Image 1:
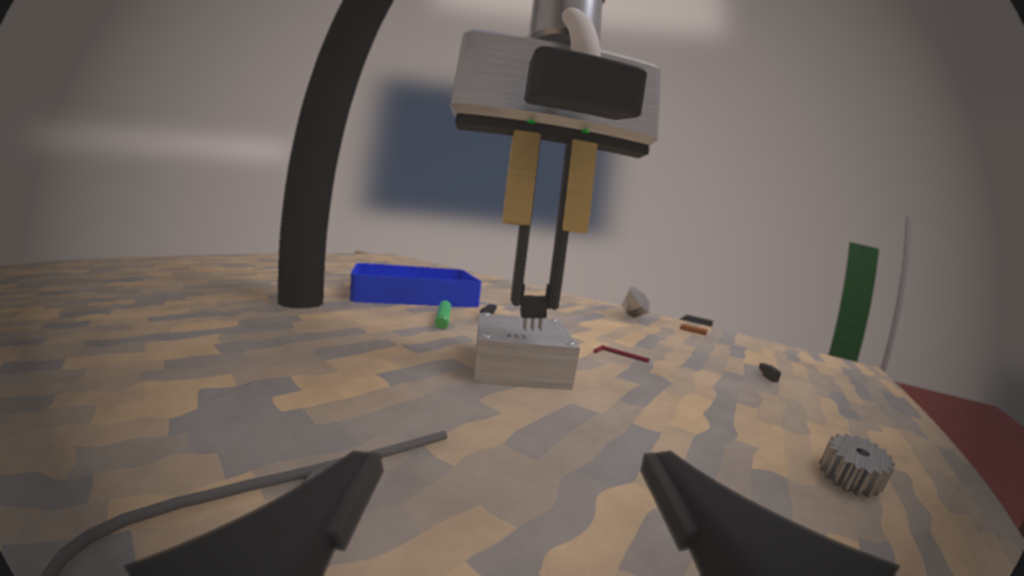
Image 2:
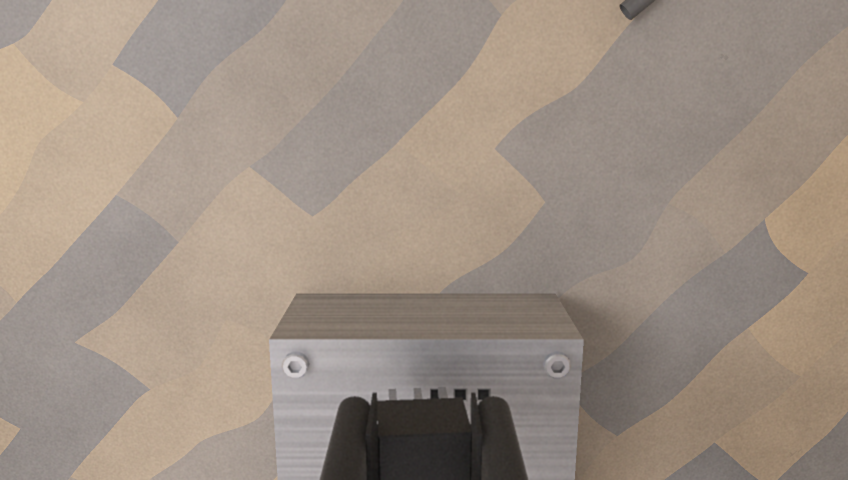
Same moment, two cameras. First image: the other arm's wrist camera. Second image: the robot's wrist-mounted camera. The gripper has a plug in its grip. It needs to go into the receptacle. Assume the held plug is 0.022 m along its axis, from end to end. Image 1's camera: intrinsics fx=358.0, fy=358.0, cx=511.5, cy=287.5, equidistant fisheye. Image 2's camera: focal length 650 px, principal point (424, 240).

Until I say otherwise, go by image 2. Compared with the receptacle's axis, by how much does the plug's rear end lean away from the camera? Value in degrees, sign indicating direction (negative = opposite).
0.0
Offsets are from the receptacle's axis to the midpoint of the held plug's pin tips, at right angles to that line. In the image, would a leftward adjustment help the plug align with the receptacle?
No
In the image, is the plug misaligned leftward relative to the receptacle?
Yes
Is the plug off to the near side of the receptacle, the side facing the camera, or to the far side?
near
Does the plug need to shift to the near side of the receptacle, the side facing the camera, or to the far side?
far
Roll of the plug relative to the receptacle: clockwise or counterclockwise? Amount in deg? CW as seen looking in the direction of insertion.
0.0 degrees
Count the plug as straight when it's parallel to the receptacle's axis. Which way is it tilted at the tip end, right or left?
left
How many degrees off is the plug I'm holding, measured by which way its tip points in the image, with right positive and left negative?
-4.3°
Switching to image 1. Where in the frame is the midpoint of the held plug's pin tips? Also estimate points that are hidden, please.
(532, 329)
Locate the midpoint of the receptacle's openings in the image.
(516, 335)
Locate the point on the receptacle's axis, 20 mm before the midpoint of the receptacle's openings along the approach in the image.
(520, 307)
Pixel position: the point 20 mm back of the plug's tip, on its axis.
(533, 299)
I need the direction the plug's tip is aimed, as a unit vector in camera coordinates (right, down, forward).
[-0.04, 0.99, 0.17]
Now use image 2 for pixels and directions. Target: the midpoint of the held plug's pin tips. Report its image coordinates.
(417, 402)
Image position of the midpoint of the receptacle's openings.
(460, 405)
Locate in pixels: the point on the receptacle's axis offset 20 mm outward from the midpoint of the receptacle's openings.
(465, 458)
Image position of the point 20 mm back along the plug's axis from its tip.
(424, 457)
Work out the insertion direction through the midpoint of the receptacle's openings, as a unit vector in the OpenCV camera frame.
[0.00, -0.24, 0.97]
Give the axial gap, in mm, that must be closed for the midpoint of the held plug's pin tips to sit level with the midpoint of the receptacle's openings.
6.8 mm
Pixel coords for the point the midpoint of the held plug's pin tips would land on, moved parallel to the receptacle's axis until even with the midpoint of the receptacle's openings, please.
(417, 387)
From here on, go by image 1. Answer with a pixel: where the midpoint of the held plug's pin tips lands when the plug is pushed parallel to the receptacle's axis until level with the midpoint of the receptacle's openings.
(530, 339)
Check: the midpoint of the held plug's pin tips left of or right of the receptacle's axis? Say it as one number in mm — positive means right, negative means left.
+9.8
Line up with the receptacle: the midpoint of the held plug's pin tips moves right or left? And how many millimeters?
left, 9.8 mm
